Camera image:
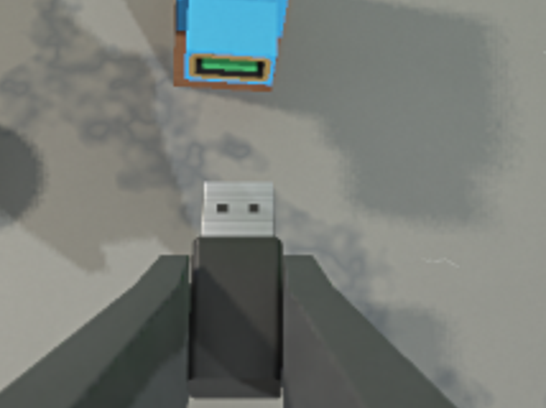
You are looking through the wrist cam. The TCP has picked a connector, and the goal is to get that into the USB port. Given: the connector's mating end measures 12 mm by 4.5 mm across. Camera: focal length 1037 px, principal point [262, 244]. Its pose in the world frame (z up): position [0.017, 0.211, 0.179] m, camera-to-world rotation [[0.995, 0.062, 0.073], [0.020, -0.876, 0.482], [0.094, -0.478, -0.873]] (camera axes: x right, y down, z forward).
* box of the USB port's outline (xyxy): [194, 56, 265, 78]
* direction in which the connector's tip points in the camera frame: [0.00, -0.86, 0.52]
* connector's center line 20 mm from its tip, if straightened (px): [236, 291]
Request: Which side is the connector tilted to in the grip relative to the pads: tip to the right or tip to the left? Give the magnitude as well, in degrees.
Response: 0 degrees
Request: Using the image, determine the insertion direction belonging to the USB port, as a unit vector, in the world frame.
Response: [-0.01, 1.00, 0.00]
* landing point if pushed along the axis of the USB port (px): [241, 89]
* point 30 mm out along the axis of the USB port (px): [225, 212]
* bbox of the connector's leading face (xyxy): [203, 180, 273, 195]
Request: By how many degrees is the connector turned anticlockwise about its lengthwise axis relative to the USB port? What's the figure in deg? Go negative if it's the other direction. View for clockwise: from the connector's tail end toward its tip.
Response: 5
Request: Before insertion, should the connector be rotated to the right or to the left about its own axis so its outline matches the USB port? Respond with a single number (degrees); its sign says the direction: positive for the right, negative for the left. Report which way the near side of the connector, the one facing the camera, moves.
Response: 5
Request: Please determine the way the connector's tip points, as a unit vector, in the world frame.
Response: [-0.01, 1.00, -0.04]
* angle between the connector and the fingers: 46 degrees
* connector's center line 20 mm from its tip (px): [237, 289]
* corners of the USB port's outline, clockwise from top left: [195, 56], [265, 61], [263, 78], [194, 74]
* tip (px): [239, 188]
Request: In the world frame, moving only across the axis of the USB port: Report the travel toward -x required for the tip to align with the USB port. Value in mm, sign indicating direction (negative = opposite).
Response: 3
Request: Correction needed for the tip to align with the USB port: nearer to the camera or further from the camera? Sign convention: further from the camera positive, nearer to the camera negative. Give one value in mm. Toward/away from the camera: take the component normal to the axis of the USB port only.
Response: -6
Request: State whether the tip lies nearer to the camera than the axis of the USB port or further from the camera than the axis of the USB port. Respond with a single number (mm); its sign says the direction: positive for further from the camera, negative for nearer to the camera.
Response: 6
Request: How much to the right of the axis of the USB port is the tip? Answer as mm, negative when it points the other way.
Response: 2
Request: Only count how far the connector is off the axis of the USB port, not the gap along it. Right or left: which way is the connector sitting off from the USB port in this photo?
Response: right
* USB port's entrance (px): [229, 67]
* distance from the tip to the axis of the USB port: 7 mm
